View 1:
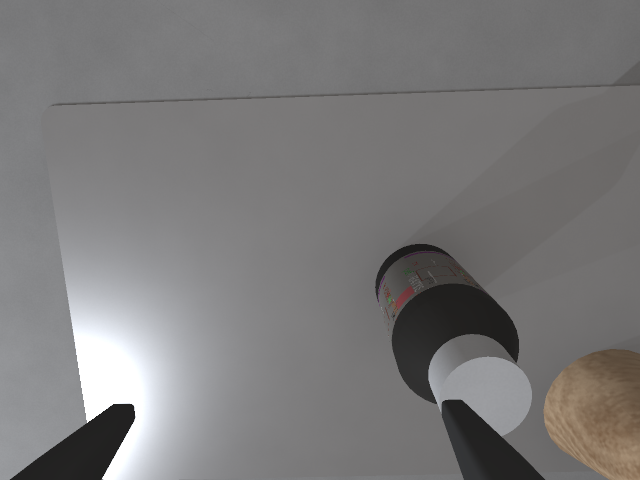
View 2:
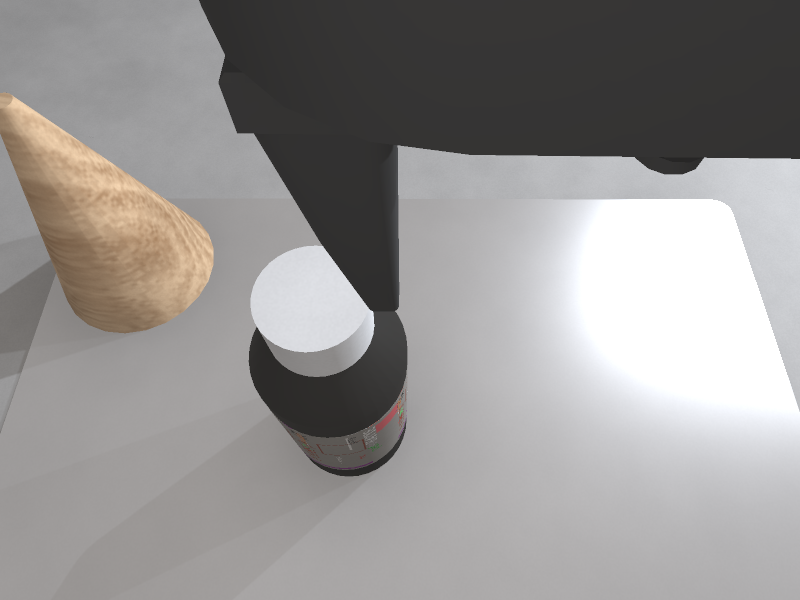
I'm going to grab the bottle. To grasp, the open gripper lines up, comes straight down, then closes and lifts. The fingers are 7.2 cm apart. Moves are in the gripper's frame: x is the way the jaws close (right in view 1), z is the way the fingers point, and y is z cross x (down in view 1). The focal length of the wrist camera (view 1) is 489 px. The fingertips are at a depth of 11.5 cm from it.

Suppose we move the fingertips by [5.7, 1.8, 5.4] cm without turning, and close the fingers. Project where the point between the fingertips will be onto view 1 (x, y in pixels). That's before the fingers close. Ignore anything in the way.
[464, 369]

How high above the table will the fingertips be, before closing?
8.7 cm

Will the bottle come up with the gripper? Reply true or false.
true
